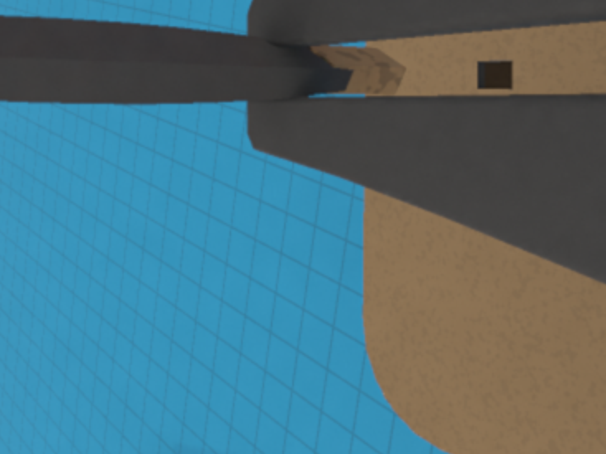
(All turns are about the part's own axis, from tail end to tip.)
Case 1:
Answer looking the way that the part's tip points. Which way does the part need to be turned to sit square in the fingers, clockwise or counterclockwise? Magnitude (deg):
counterclockwise, 30°

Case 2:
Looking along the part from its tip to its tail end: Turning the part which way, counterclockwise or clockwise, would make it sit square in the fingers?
clockwise

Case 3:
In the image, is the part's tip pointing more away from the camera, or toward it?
away
